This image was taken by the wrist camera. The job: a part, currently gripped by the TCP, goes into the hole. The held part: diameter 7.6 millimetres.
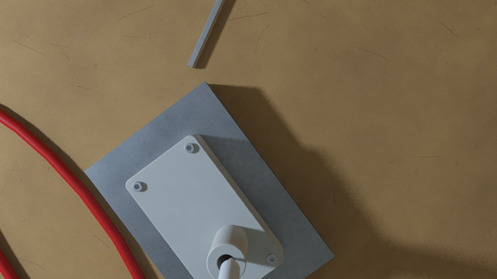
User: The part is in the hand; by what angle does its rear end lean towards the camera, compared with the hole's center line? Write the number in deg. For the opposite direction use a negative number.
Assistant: 3
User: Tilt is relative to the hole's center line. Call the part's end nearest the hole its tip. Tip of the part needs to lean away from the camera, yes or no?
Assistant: No
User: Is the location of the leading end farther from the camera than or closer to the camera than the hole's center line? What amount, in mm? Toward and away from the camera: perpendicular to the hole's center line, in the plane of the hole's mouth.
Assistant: closer, 2.8 mm
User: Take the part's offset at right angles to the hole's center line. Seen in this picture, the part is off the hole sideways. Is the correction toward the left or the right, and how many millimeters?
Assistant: Toward the left, 1.9 mm
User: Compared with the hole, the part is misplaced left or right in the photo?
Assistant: Right
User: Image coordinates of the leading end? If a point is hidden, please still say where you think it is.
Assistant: x=231, y=258
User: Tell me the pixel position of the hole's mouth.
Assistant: x=226, y=263
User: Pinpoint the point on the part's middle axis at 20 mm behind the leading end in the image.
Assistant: x=229, y=272
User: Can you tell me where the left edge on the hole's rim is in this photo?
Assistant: x=216, y=261
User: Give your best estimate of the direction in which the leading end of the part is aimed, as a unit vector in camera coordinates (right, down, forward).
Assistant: [0.00, 0.00, 1.00]
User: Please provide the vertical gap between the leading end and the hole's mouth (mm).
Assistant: 0.2 mm
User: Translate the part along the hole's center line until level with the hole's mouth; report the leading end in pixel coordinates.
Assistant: x=231, y=258
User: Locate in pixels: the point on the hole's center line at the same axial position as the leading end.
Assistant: x=226, y=263
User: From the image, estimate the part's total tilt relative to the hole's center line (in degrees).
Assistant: 3°
